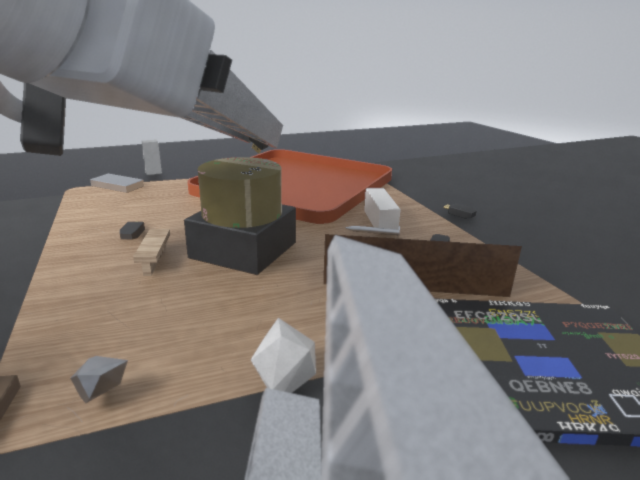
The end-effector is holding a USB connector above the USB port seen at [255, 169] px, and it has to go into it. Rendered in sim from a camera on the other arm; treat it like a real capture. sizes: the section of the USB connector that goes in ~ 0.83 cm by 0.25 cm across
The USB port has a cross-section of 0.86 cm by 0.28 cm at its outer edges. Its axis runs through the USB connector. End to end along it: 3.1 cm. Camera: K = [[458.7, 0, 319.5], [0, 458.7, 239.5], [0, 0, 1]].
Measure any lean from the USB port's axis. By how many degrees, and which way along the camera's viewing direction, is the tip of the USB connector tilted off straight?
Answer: 27° away from the camera
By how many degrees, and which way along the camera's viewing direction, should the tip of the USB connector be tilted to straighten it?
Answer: 27° toward the camera
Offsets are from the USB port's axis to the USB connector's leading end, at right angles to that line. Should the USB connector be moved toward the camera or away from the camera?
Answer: toward the camera
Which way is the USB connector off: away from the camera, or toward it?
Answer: away
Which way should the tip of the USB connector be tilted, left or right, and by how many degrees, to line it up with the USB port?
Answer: Right, 16 degrees
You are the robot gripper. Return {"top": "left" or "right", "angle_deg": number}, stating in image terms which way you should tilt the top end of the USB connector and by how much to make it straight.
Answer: {"top": "left", "angle_deg": 16}
